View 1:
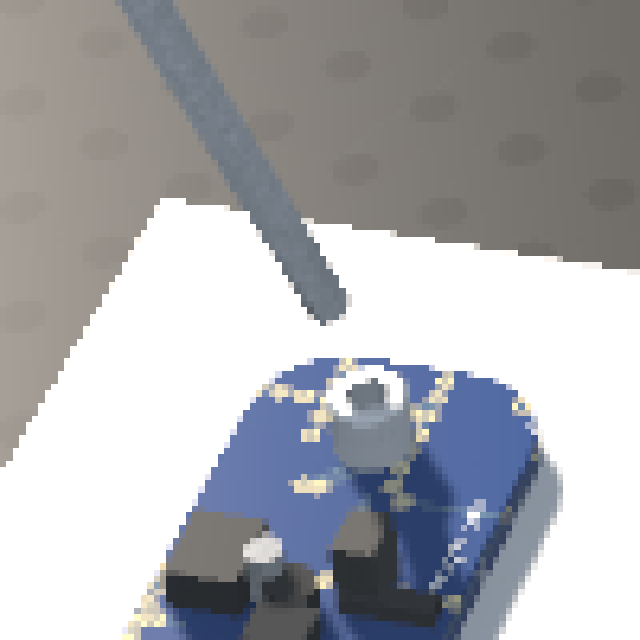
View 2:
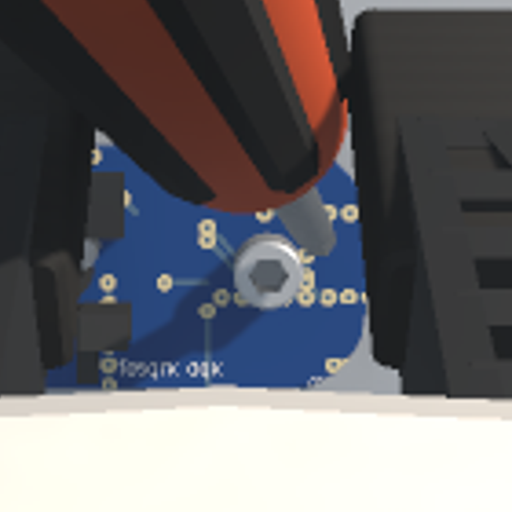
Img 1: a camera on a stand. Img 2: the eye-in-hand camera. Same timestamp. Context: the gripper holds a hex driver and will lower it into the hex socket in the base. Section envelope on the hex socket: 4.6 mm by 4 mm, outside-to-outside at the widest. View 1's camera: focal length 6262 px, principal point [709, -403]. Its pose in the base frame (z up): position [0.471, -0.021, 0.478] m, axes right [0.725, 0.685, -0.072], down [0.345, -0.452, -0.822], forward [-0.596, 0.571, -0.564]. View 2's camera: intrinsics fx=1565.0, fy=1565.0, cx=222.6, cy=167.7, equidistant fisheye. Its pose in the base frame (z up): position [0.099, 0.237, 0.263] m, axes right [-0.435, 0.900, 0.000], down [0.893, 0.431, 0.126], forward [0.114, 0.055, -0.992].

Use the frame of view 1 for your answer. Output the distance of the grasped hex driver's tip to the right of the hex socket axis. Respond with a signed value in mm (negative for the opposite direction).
-2

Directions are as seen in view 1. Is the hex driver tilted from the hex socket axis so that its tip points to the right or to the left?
Right

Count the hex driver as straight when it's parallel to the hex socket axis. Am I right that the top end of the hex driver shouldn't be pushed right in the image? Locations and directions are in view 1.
No

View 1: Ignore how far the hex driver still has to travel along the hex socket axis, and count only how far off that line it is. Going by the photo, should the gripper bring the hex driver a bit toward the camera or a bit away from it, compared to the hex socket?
A bit toward the camera, 7 mm.

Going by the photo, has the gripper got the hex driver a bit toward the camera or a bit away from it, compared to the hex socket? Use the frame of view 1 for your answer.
A bit away from the camera, 7 mm.

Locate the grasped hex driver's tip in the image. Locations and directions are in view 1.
[332, 311]

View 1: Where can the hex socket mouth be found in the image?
[367, 393]

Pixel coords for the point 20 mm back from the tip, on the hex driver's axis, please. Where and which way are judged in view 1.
[242, 162]

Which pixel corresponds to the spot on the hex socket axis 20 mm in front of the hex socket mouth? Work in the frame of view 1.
[344, 228]

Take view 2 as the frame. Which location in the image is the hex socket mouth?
[268, 276]

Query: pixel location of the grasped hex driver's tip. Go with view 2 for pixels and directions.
[318, 239]

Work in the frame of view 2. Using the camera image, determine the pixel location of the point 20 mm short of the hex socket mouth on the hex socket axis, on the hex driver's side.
[274, 315]

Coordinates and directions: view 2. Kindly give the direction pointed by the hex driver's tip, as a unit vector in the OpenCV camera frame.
[0.13, 0.16, 0.98]

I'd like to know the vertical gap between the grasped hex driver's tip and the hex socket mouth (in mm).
5 mm

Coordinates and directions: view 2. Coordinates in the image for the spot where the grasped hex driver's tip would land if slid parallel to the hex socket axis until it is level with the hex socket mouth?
[315, 232]

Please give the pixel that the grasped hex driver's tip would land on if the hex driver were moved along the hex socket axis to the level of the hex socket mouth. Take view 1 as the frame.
[337, 348]

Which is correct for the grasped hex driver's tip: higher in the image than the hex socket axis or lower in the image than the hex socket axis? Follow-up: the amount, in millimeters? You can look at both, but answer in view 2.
Higher, 5 mm

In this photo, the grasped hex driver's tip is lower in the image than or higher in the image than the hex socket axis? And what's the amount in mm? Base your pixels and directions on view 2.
Higher, 5 mm
